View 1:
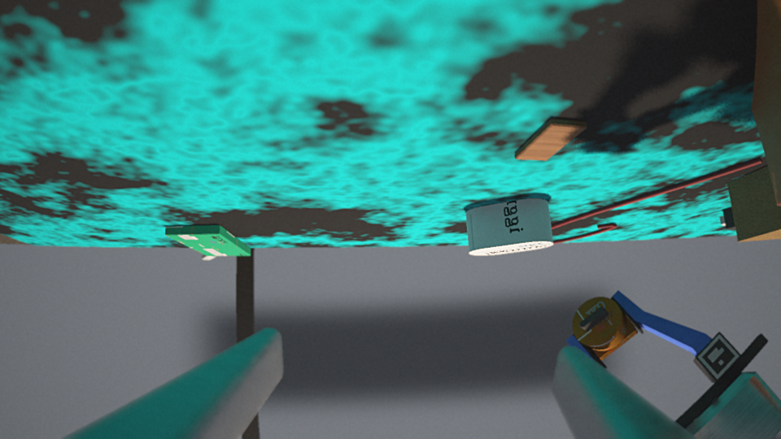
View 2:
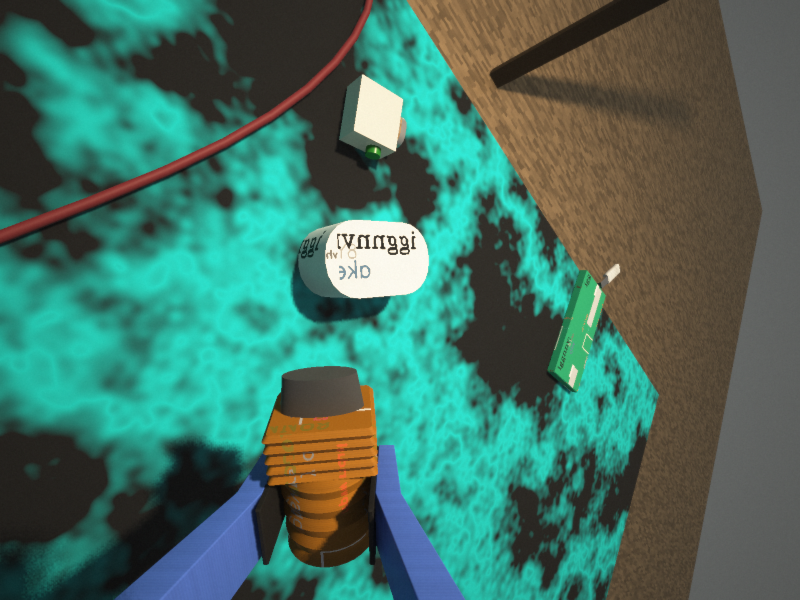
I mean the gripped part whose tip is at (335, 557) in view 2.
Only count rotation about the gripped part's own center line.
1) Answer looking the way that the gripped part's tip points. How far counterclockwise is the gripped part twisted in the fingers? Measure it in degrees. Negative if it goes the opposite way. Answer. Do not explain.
+7
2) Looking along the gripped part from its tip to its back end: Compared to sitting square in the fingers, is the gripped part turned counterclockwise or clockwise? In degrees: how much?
7 degrees clockwise
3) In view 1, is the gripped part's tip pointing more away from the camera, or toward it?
toward
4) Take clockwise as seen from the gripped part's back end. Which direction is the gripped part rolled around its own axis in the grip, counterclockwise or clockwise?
counterclockwise
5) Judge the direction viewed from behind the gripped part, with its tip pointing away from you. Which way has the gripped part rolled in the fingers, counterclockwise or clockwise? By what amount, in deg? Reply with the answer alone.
7 degrees counterclockwise
